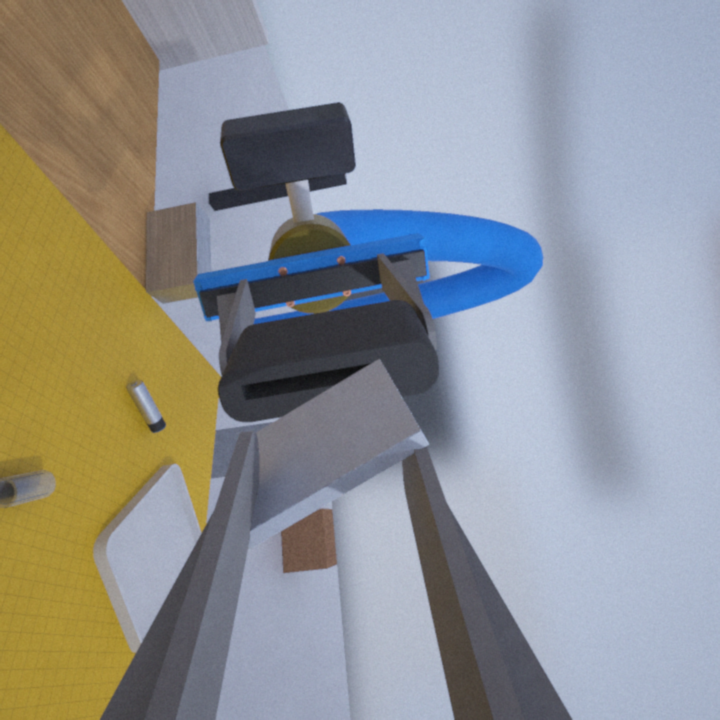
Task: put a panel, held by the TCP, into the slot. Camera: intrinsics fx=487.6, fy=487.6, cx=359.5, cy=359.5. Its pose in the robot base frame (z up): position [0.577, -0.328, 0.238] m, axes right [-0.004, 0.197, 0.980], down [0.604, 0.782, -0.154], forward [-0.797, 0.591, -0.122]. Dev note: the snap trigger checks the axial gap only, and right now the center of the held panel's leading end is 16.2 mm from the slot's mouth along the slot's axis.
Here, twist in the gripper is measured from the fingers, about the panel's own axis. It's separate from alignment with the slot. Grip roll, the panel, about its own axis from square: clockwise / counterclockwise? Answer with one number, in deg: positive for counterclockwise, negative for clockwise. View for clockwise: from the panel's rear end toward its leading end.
30

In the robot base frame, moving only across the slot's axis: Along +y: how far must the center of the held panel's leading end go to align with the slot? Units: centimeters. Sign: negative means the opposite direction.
0.0

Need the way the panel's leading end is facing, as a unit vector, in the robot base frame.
[-0.94, 0.26, -0.21]

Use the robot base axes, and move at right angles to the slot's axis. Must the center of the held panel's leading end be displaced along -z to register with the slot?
Yes

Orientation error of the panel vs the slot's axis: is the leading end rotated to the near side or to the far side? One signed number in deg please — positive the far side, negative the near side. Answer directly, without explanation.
5

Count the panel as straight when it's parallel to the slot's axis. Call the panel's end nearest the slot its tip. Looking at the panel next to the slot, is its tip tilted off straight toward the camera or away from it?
Its tip is tilted off away from the camera.

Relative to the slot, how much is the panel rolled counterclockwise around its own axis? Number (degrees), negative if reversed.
20

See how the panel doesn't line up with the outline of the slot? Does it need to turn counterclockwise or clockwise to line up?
clockwise

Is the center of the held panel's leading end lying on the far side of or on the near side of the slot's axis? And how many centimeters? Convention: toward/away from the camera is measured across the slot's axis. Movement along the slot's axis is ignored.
Near side, 0.1 cm

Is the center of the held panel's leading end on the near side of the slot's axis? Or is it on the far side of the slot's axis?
Near side

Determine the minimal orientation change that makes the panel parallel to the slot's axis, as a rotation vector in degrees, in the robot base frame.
[1, 6, 3]

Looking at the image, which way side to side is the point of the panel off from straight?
Left
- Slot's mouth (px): (312, 381)
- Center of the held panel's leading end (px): (318, 402)
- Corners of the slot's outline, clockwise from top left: (240, 385), (380, 361), (382, 377), (245, 400)
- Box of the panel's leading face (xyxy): [250, 358, 385, 445]
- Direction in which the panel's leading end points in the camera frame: [-0.15, -0.33, 0.93]
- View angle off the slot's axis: 26°
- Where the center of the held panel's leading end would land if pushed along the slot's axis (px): (318, 378)
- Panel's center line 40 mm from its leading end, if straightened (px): (315, 489)
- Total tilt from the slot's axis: 7°
